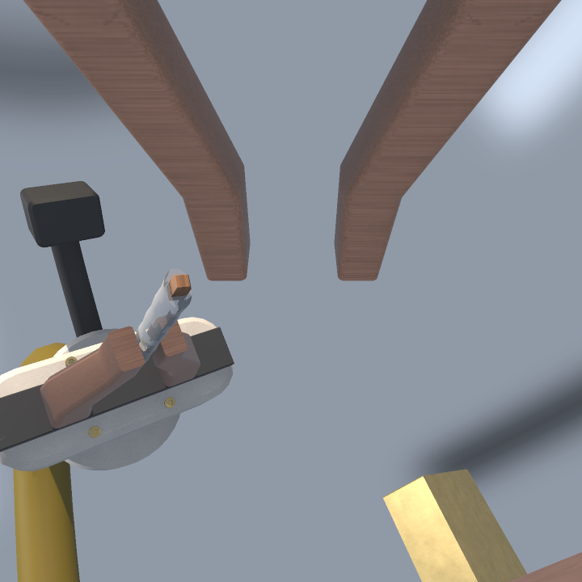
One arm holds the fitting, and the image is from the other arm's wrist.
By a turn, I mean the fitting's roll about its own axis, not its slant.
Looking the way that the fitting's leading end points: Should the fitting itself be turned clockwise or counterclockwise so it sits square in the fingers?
clockwise
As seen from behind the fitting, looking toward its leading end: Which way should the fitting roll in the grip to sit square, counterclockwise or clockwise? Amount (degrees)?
10° clockwise
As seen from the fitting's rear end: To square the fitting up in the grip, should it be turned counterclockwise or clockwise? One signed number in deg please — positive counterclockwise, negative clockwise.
-10
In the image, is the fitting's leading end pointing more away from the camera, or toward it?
toward
